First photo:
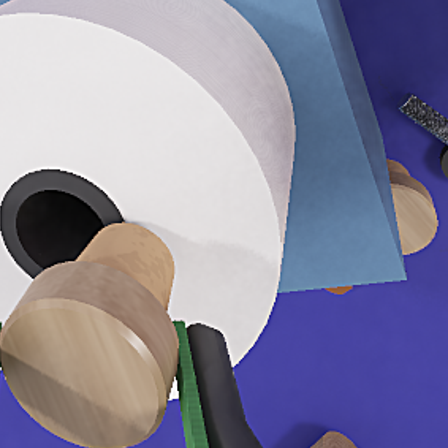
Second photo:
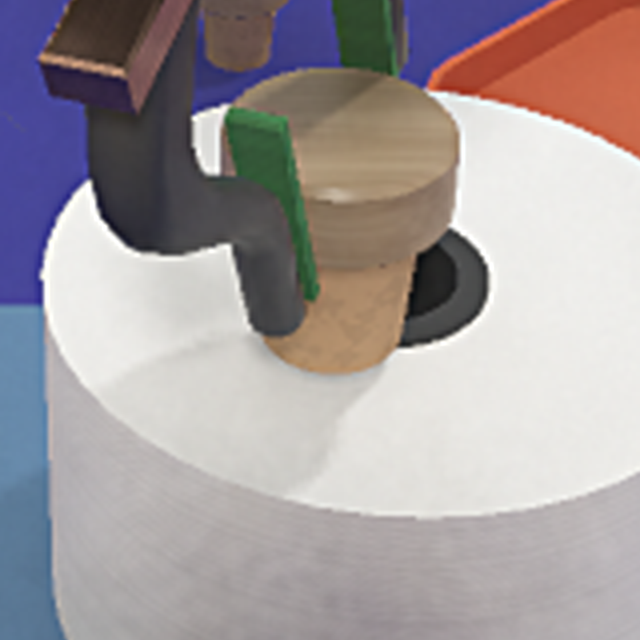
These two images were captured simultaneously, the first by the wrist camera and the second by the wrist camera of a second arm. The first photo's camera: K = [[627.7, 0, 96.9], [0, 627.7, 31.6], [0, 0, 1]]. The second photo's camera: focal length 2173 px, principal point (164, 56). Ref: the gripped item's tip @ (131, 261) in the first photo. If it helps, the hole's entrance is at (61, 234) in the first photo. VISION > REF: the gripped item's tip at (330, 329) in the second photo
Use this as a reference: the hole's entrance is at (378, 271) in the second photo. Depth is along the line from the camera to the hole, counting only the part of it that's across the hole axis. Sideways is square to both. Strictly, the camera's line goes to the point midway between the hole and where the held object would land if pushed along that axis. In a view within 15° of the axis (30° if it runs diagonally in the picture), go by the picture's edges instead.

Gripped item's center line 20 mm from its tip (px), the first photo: (98, 332)
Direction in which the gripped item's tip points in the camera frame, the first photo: [0.33, -0.28, 0.90]
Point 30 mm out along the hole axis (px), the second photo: (391, 77)
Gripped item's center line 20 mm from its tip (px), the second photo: (336, 198)
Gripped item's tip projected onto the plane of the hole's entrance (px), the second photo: (329, 339)
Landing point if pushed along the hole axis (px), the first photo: (134, 256)
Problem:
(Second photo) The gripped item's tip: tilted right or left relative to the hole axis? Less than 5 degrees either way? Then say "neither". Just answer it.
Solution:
neither
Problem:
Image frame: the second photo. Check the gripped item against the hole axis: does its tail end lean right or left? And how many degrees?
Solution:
0 degrees
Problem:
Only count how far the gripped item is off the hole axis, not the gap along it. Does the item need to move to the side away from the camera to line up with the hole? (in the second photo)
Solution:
Yes
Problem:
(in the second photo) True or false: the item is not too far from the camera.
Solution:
True
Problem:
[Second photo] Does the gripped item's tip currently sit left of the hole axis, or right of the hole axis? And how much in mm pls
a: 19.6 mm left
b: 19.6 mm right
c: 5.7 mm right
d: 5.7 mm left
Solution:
d
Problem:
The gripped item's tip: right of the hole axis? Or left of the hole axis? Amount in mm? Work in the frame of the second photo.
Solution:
5.7 mm left
